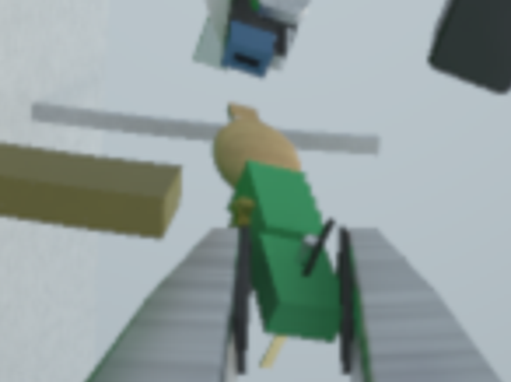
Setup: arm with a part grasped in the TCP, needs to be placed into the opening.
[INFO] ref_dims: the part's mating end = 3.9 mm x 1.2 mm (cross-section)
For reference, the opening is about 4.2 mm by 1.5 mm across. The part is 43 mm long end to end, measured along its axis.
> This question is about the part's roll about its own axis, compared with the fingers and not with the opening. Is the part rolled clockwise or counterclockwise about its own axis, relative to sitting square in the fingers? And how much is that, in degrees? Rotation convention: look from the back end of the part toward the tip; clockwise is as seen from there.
Unclear from this view: somewhere between 35° clockwise and 0°. I'd look again from closer, or from another side.
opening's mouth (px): (246, 60)
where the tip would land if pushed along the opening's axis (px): (245, 60)
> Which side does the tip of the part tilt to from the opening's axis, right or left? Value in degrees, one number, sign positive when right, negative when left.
-11
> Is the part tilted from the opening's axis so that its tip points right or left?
left
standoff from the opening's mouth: 14.2 mm
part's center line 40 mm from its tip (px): (301, 304)
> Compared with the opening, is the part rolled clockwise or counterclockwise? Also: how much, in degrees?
Can't tell exactly from this view: probably between 19° clockwise and 16° counterclockwise. I'd look again from closer, or from another side.
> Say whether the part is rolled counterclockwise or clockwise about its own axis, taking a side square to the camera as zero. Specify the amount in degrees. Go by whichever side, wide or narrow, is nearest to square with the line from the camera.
Unclear from this view: somewhere between 53° clockwise and 18° clockwise. A closer look or another angle would help.
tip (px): (241, 108)
